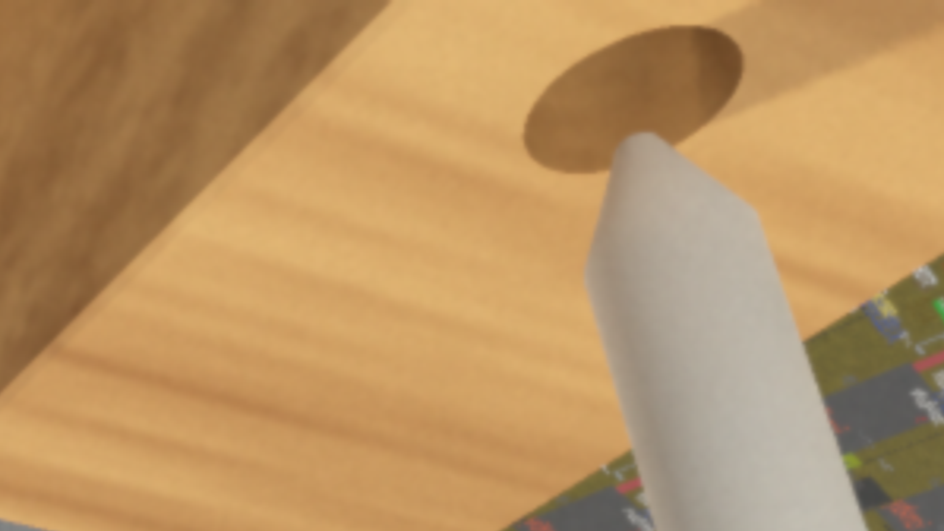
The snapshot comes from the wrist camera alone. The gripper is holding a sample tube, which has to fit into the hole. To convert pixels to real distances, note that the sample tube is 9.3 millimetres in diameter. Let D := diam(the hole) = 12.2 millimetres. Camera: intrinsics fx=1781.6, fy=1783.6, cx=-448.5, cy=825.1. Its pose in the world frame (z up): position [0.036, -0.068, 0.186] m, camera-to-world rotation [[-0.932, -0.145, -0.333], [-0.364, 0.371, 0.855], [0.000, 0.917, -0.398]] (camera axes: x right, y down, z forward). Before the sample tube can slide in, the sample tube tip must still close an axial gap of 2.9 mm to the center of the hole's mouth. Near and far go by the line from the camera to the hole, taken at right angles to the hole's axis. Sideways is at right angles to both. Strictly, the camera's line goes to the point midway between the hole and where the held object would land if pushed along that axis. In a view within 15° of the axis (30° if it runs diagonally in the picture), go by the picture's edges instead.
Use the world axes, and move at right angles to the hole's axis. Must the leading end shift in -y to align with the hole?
yes
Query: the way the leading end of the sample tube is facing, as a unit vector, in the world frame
[0.00, 0.00, -1.00]
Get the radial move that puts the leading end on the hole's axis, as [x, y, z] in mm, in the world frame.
[0.3, -0.6, 0.0]
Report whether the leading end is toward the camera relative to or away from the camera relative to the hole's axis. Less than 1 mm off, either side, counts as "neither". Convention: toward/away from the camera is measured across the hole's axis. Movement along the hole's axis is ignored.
neither
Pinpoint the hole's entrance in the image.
(630, 103)
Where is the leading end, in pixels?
(636, 146)
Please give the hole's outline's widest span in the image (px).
237 px
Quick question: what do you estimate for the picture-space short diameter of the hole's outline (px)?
121 px
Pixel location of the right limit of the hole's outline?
(743, 55)
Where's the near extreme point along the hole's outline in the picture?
(611, 42)
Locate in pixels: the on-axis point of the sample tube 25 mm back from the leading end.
(742, 481)
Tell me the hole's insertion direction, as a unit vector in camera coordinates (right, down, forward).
[0.00, -0.92, 0.40]
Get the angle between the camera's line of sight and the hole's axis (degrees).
51.5°
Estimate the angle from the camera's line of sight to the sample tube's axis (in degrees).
52.6°
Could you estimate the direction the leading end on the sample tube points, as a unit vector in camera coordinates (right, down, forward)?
[0.00, -0.92, 0.40]
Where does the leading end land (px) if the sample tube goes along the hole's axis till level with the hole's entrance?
(625, 111)
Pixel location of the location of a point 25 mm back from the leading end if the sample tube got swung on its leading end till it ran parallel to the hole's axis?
(742, 481)
